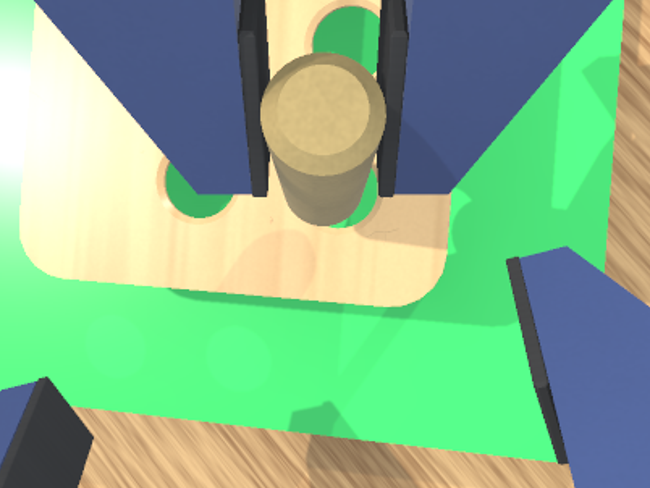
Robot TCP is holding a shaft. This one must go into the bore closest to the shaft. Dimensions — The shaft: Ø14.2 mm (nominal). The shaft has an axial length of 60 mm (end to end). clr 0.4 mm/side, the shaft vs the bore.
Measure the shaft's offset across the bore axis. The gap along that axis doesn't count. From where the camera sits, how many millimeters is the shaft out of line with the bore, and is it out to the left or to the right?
1.2 mm, to the left

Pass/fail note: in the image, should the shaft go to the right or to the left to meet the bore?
To the right

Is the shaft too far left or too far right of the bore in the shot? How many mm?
Left, 1.2 mm

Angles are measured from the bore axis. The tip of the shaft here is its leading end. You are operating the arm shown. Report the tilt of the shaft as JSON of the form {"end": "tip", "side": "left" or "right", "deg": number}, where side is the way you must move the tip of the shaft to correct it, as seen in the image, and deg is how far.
{"end": "tip", "side": "right", "deg": 10}

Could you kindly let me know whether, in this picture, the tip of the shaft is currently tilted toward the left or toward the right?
The tip is tilted toward the left.

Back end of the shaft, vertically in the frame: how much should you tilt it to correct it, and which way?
4°, down
